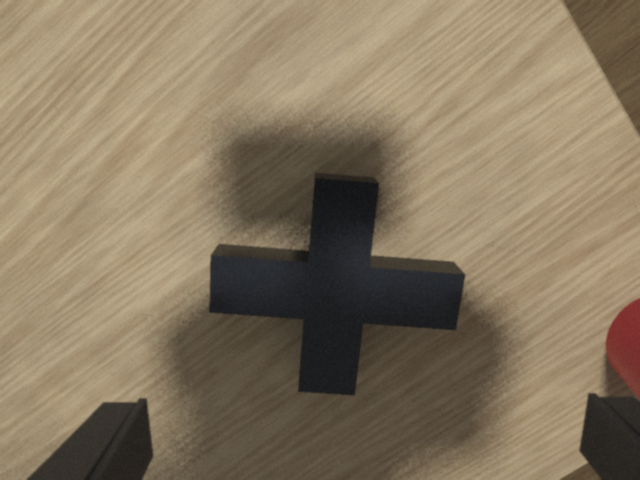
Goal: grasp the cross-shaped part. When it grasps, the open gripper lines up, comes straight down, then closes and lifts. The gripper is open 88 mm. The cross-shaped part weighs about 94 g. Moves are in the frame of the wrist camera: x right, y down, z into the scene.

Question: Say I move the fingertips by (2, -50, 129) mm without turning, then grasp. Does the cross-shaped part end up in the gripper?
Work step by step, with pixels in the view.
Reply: Open fingertips: (252, 214) and (437, 212)
Their height above the table: 3 mm
Way in: clear.
The fingers overlap it by 17 mm from their tips.
Width at the pads: 29 mm
Once gripped, the pads press on it about 5° from head-on.
Weight: about 94 g
Center of mass: (335, 286), 34 mm horizontally from the middle of where it's gripped
The pads can hold that.
Answer: Yes.
